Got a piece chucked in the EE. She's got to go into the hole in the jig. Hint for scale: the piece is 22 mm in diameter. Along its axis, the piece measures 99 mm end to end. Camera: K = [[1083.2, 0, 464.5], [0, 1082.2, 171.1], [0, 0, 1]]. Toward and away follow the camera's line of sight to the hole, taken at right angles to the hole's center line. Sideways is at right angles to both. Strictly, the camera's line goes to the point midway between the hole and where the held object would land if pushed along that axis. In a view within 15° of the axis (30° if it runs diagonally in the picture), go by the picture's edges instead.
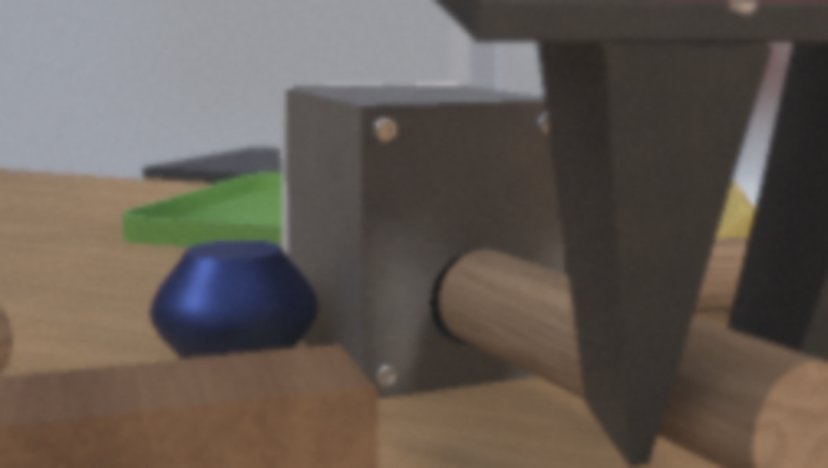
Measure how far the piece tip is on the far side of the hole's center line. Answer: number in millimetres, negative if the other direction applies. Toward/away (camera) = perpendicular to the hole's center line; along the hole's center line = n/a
0.1

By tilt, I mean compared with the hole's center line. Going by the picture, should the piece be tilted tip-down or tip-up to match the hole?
tip-up

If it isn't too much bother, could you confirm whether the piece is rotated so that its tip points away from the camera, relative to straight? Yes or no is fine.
No

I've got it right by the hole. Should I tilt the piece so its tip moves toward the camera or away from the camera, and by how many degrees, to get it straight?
Tip away from the camera, 4°

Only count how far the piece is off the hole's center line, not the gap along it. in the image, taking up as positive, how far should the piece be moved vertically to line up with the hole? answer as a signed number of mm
-1.4 mm

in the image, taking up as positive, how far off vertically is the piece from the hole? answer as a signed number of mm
+1.4 mm
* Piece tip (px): (481, 295)
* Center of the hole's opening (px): (474, 298)
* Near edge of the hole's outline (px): (436, 277)
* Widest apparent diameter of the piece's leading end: 94 px
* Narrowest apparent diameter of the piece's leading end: 78 px
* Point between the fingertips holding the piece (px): (681, 428)
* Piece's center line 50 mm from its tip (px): (612, 350)
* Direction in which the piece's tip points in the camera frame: [-0.49, -0.11, 0.86]
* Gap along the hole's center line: 2.4 mm
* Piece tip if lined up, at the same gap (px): (478, 300)
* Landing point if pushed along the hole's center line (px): (477, 293)
